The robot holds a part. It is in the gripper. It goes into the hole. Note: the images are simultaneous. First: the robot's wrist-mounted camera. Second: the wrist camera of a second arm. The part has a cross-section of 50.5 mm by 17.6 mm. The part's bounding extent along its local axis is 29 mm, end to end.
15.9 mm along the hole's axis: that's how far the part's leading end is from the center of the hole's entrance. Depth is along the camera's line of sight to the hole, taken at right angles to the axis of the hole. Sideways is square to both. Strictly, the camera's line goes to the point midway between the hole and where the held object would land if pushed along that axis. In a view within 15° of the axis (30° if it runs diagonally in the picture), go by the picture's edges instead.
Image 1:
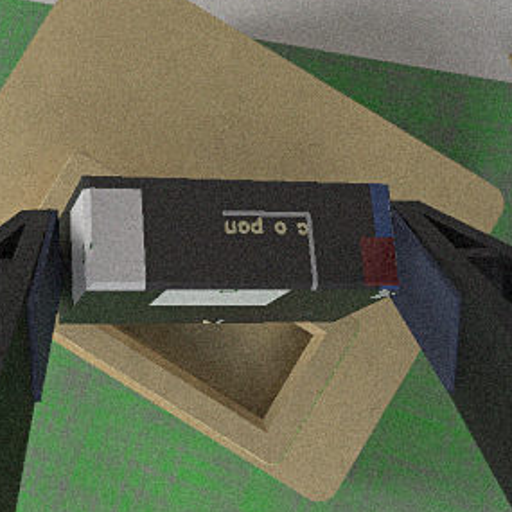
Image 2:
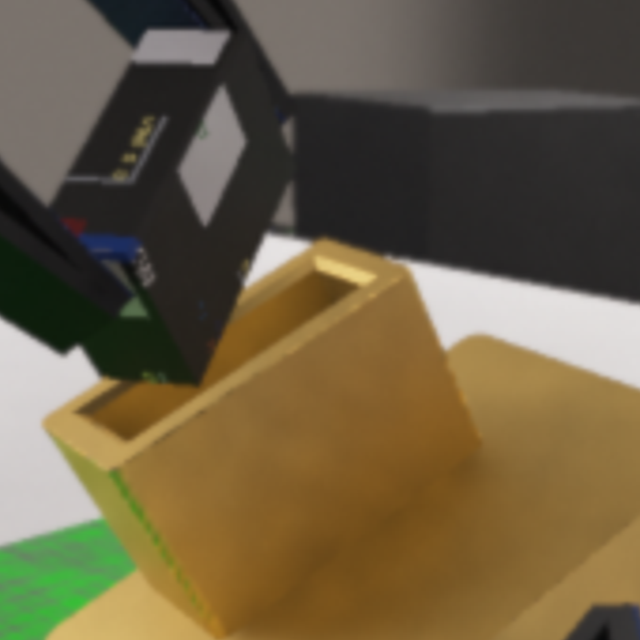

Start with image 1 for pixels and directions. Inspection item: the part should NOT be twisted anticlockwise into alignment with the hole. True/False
True

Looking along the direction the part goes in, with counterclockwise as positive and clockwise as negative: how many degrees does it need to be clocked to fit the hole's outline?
-33.0°

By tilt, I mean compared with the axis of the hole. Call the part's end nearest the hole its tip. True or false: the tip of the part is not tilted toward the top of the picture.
True

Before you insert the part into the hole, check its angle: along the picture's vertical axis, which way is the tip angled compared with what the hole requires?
Down

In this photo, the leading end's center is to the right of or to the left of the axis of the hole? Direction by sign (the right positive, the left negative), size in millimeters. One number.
3

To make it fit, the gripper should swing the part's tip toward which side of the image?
Right

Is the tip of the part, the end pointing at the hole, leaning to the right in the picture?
No

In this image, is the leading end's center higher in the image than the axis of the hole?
yes

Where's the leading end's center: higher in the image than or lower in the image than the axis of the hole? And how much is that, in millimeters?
higher, 6 mm
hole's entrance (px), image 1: x=174, y=307
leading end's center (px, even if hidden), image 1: x=195, y=275
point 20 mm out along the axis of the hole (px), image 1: x=177, y=311
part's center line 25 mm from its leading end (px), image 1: x=240, y=238
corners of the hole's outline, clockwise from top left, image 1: x=87, y=195, x=315, y=335, x=263, y=420, x=35, y=279
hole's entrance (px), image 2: x=226, y=343
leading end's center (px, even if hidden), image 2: x=204, y=272
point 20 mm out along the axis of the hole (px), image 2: x=173, y=244
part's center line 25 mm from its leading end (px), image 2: x=147, y=153
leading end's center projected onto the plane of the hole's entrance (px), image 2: x=246, y=350
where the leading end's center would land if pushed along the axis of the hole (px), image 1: x=192, y=275

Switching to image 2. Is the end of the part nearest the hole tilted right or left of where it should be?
left

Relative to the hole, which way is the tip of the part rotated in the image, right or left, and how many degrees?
Left, 1.6 degrees

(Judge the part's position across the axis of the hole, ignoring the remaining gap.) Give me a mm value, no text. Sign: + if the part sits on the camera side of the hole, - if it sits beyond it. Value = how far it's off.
7

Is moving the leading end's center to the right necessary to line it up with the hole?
no
